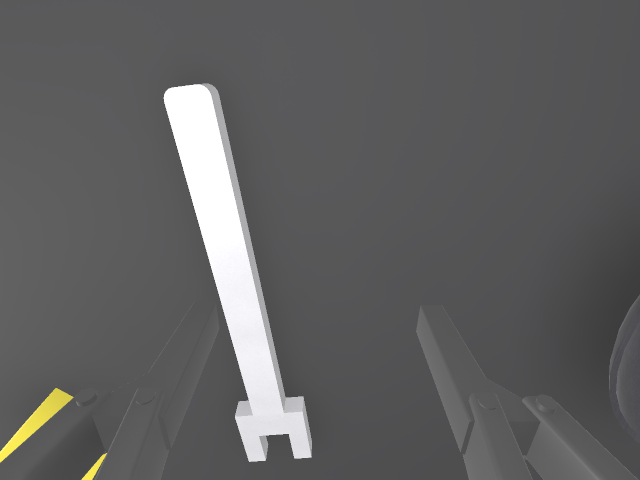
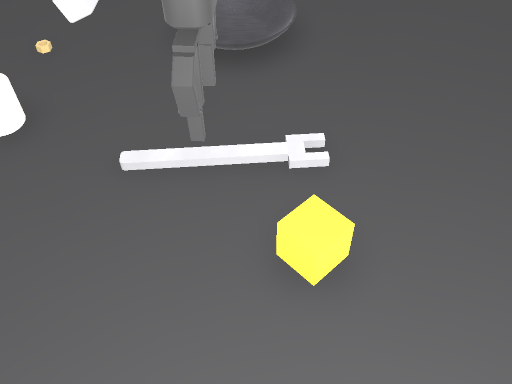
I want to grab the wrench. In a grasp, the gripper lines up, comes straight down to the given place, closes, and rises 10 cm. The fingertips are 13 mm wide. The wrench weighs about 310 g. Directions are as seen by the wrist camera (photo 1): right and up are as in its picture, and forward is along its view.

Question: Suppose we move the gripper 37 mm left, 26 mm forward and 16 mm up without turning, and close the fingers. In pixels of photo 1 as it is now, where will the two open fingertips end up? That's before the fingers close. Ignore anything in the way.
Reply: (152, 267) and (321, 270)

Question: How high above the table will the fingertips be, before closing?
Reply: 4 mm

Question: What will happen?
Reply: It's held firmly, and lifts cleanly.
